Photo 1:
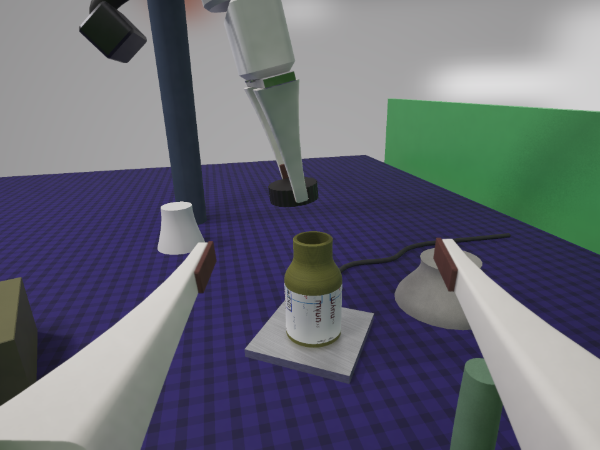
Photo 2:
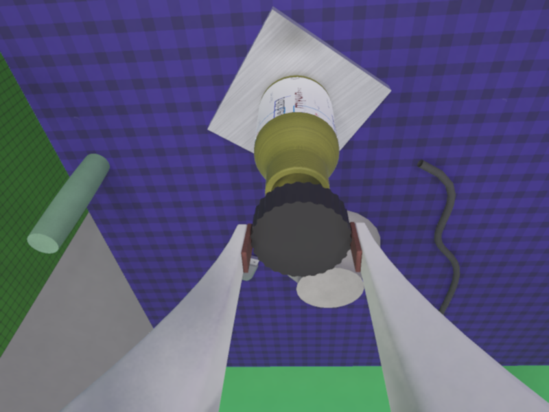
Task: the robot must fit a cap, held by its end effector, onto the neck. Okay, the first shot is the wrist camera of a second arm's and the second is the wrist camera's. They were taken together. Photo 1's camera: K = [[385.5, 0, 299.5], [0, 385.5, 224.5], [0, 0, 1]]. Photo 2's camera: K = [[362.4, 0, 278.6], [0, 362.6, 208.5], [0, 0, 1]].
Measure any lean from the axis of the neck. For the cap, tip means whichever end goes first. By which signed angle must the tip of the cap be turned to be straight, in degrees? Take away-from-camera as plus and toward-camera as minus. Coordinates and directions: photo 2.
-5.1°
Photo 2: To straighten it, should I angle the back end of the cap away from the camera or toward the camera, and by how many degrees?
Away from the camera, 5.1 degrees
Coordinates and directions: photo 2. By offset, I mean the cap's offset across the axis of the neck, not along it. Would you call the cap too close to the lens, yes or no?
Yes
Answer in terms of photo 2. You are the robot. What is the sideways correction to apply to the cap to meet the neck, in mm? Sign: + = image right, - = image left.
-1.1 mm
